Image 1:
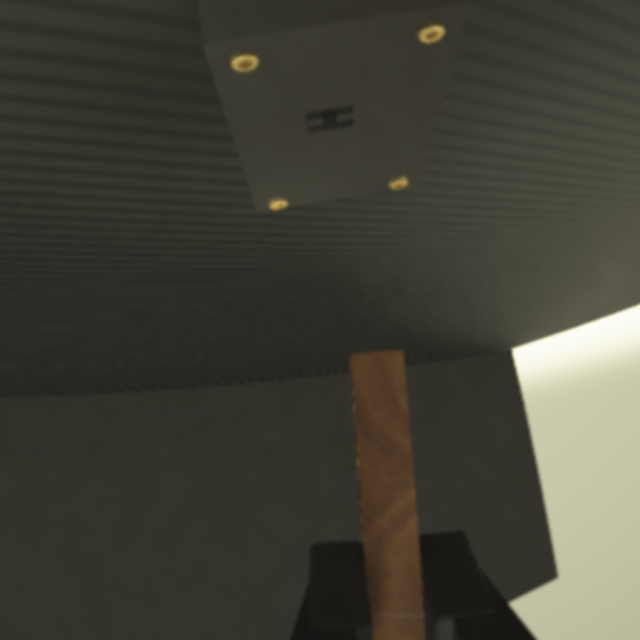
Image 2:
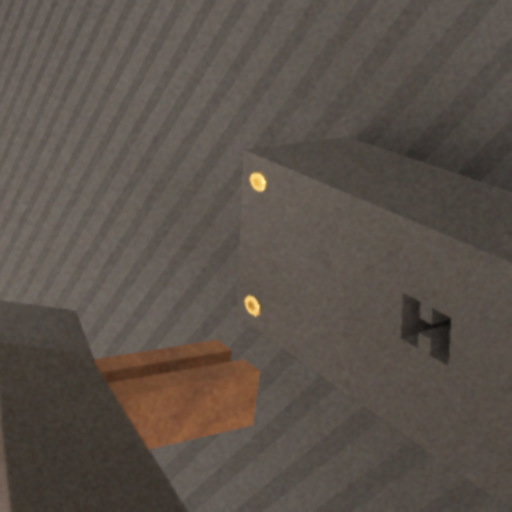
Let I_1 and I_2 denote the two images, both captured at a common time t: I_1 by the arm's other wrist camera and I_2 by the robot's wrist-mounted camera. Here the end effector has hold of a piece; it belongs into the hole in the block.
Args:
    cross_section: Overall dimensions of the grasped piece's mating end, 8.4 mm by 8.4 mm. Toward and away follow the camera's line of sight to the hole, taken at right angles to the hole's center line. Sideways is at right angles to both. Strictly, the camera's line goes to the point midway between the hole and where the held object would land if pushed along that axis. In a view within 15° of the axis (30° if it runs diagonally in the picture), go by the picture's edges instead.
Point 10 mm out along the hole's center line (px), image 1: (339, 168)
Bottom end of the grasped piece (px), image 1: (375, 355)
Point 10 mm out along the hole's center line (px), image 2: (386, 339)
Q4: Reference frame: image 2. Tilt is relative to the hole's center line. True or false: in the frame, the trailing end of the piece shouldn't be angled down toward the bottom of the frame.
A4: False
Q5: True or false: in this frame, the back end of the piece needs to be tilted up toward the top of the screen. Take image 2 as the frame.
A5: False
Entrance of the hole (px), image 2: (425, 328)
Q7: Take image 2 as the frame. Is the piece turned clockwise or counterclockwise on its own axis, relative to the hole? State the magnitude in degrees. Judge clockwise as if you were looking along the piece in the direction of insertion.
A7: Clockwise, 0.4°
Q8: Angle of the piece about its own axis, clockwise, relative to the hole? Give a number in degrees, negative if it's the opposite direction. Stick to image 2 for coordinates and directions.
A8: 0.4
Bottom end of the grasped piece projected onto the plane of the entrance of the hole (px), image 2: (425, 328)
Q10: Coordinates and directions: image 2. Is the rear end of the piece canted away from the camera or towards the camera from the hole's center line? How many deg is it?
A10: Towards, 6.6°
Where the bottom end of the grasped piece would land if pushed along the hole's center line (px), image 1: (329, 119)
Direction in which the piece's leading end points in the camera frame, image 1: [-0.06, -0.91, 0.42]
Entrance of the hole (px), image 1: (329, 119)
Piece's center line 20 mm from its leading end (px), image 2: (137, 399)
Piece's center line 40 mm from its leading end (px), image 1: (393, 593)
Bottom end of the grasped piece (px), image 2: (236, 380)
